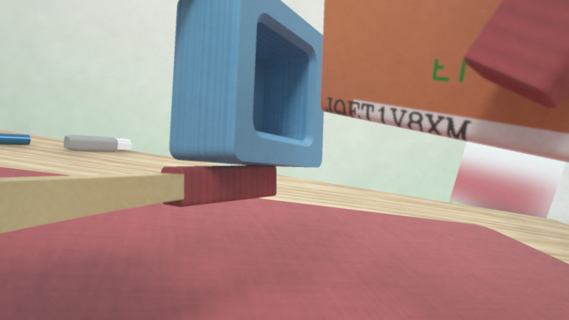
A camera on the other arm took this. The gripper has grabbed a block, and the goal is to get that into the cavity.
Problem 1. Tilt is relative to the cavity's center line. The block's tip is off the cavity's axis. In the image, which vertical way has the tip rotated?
Up
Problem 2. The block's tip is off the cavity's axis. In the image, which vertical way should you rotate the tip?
Down
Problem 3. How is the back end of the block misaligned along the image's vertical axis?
Tilted down
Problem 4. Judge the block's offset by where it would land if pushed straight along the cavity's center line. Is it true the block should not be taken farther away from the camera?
Yes
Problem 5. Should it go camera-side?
Yes.
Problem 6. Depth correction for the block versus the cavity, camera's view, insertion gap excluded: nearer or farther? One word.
nearer
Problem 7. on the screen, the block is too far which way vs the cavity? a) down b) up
b
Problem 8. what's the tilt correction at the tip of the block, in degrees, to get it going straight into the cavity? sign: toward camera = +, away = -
+17°
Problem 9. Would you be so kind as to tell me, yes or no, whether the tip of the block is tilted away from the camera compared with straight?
Yes
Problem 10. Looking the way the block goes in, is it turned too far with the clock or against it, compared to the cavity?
Against it
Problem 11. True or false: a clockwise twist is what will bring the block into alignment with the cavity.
True
